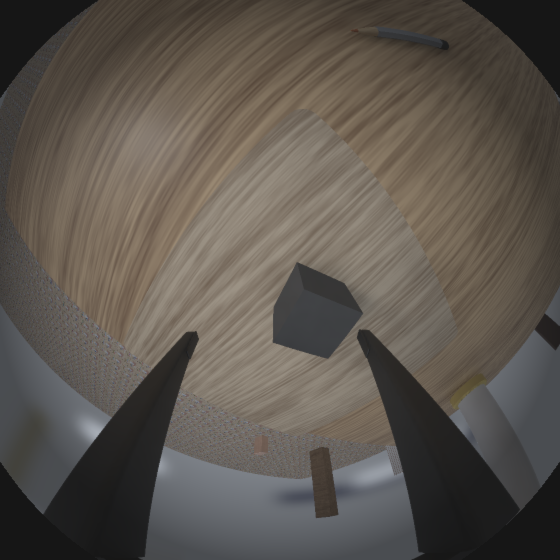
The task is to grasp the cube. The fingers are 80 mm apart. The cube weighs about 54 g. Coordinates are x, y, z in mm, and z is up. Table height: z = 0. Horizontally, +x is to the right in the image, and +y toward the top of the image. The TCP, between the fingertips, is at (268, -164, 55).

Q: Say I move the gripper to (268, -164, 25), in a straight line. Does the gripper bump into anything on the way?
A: Yes

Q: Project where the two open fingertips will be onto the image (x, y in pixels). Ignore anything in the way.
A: (212, 304) and (342, 302)

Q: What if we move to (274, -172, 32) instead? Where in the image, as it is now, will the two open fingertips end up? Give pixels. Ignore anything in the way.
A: (220, 321) and (352, 319)

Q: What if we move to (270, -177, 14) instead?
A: (223, 312) and (338, 311)

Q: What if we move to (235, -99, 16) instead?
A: (155, 201) and (290, 191)

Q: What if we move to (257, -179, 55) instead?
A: (186, 354) and (332, 356)

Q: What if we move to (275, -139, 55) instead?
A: (202, 292) and (382, 290)

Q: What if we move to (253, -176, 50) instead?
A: (182, 345) and (325, 347)
